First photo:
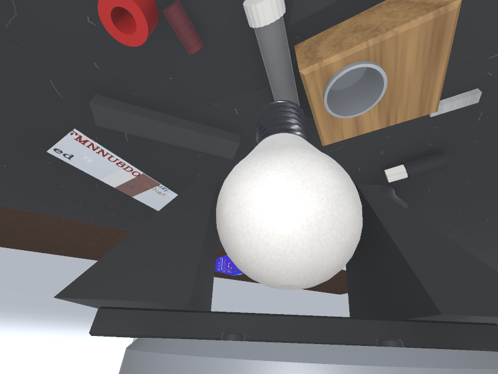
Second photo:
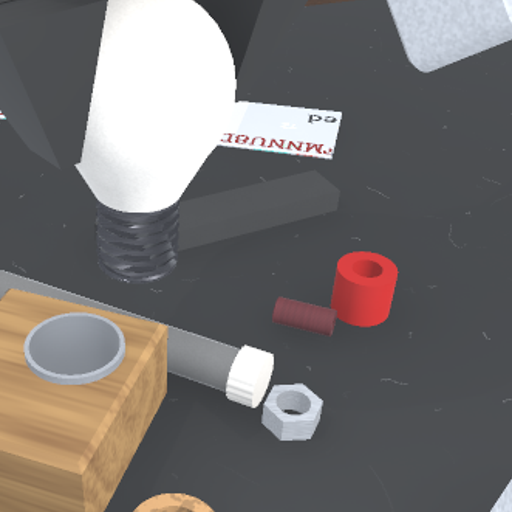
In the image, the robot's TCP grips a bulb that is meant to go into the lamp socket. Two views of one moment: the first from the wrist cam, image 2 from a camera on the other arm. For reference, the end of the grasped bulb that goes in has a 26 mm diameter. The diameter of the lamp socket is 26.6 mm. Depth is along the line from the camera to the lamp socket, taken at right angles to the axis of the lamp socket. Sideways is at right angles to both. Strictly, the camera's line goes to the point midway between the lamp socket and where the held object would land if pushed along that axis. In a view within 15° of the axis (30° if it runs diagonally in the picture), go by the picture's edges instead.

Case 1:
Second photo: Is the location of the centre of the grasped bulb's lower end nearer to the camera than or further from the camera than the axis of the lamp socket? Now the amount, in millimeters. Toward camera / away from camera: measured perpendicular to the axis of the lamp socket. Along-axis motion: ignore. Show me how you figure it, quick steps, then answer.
The second photo: leading end at (137, 261), lamp socket at (74, 344)
The first photo: leading end at (280, 120), lamp socket at (354, 93)
Let g be the gap along the axis, d the offset away from the second photo's camera, and s the offset to the right in the second photo
s ≈ 20.4 mm
In the second photo it looks 24.2 mm out along the axis: 0.76 g + 0.65 d - 0.04 s = 24.2
In the first photo it looks -36.1 mm across the axis (right is positive): -0.97 d - 0.23 s = -36.1
Solving: g = 5.2 mm, d = 32.4 mm
Final answer: 32.4 mm further
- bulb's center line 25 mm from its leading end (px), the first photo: (282, 153)
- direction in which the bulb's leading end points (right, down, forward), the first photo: [0.05, -0.81, 0.59]
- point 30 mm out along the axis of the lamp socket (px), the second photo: (66, 259)
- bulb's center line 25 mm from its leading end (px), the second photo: (137, 192)
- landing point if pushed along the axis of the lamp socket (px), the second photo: (137, 275)
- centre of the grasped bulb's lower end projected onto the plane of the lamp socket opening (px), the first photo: (280, 114)
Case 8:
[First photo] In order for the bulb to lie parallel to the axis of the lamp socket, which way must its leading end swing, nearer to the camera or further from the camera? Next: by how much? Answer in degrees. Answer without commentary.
1 degree nearer
